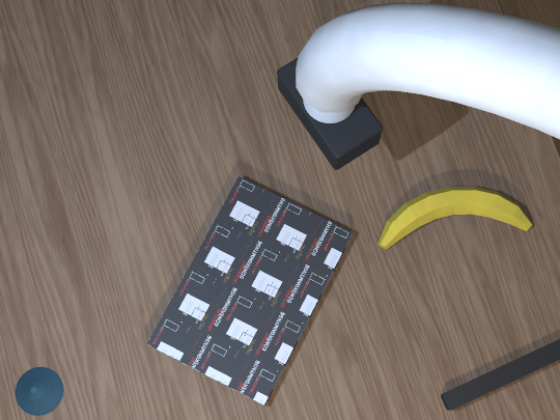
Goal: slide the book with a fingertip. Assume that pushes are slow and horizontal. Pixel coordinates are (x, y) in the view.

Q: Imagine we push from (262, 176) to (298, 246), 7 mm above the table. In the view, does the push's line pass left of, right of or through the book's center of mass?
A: Right of it

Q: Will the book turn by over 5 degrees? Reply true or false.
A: true
